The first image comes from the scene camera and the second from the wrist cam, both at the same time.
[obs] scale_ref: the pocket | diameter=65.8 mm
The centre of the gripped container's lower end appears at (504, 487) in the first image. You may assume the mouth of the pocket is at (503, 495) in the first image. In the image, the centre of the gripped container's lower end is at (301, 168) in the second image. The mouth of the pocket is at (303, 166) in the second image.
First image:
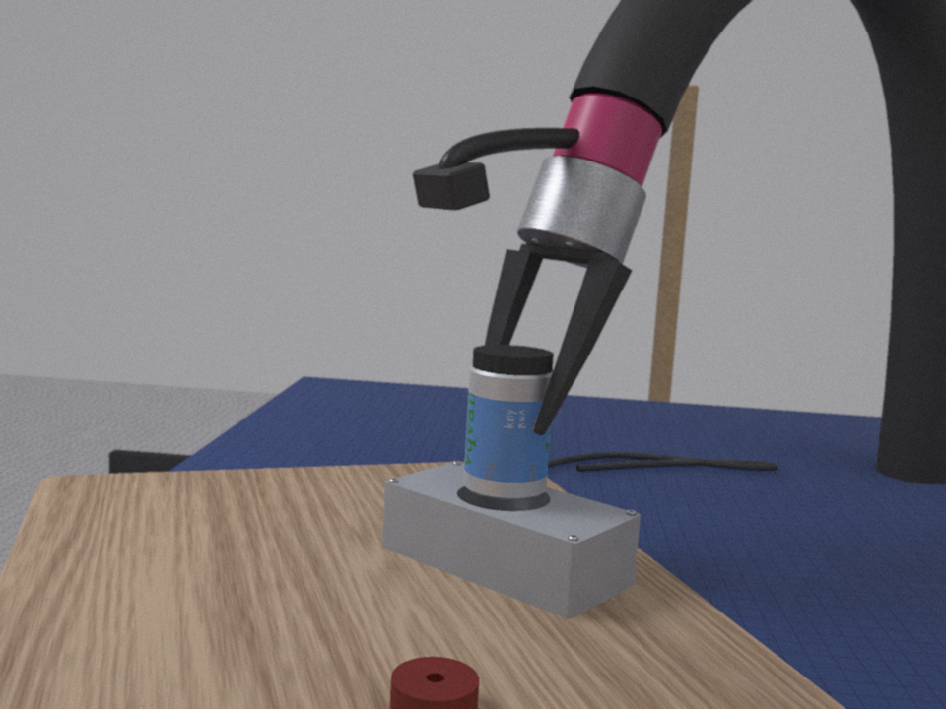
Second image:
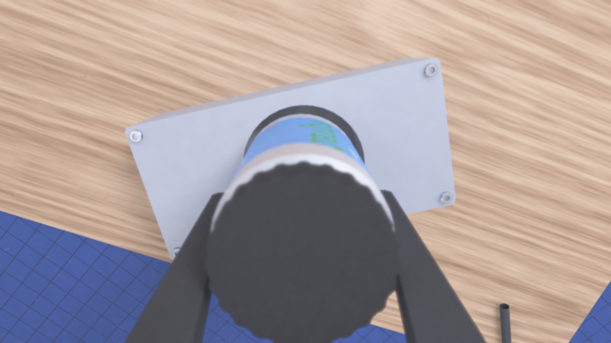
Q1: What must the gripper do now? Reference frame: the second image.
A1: It's lined up and straight, so guide it straight in.
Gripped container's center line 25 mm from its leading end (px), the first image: (506, 453)
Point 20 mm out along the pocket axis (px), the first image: (505, 468)
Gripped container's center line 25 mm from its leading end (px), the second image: (302, 183)
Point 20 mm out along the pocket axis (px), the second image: (304, 177)
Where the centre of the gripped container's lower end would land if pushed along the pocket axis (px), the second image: (301, 165)
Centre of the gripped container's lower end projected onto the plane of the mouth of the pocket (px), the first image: (504, 496)
